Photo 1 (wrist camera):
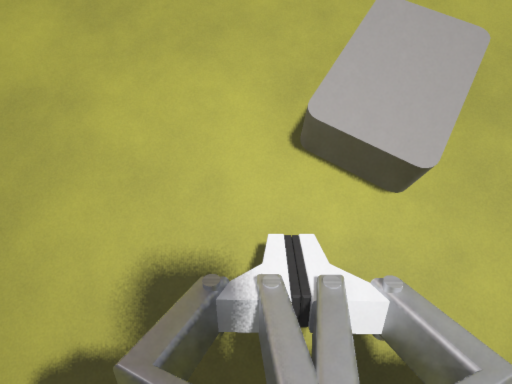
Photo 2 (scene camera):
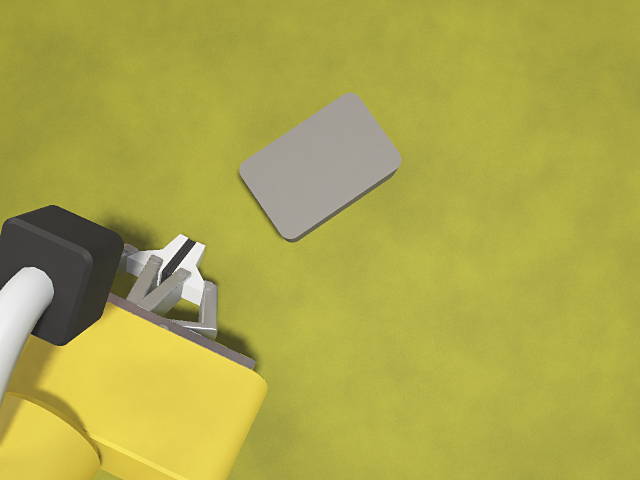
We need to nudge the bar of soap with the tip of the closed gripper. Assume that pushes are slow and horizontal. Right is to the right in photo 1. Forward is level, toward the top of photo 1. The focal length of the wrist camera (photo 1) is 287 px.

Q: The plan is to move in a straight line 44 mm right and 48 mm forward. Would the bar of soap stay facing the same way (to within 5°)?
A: No

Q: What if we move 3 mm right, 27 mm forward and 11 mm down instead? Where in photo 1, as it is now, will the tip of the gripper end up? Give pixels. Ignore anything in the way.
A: (293, 187)
